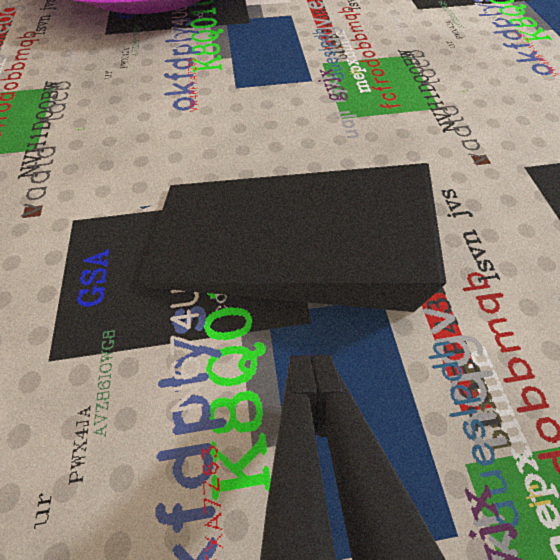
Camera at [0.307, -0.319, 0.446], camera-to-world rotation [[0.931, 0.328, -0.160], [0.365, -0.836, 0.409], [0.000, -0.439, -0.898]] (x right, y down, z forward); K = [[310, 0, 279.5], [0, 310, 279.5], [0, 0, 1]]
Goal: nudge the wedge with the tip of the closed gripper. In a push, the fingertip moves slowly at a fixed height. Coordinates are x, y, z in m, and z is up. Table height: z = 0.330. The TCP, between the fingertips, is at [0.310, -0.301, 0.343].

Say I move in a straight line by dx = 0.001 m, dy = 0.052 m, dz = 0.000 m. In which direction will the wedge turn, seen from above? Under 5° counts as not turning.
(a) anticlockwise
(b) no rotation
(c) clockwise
a
